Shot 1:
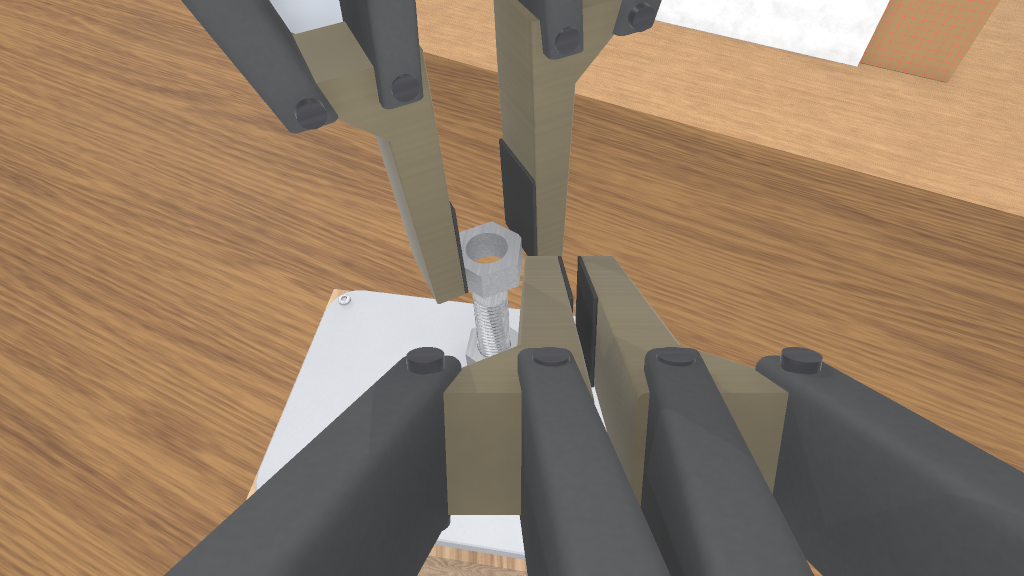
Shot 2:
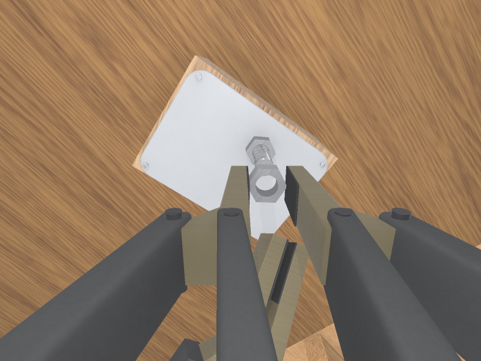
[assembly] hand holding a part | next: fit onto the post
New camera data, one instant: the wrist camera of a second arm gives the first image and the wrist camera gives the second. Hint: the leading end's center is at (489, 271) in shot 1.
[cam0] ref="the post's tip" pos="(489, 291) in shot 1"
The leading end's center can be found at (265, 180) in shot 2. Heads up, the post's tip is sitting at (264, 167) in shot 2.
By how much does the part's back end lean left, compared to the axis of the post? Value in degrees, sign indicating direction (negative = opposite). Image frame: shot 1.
+2

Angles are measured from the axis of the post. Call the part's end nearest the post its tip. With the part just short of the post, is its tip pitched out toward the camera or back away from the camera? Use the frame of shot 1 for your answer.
Out toward the camera

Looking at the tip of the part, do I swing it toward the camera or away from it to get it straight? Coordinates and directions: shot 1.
Away

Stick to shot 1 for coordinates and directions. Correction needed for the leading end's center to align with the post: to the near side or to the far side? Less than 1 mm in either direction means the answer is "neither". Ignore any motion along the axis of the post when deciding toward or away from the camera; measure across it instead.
far side

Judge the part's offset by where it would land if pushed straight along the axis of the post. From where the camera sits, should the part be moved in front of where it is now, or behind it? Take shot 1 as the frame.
behind
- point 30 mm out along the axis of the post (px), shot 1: (484, 214)
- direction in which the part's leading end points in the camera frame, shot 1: [0.05, 0.64, 0.76]
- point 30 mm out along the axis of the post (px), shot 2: (270, 191)
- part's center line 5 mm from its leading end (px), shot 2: (266, 183)
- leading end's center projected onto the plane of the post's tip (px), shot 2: (263, 171)
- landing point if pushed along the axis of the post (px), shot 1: (491, 298)

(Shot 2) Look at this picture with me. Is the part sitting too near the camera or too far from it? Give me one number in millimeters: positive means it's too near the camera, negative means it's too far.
-2.1 mm

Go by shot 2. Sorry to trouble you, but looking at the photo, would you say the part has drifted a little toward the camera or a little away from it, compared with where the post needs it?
away

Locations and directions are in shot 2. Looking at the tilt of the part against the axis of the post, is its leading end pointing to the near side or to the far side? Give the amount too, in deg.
far side, 4°

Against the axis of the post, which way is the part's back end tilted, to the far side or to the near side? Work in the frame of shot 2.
near side
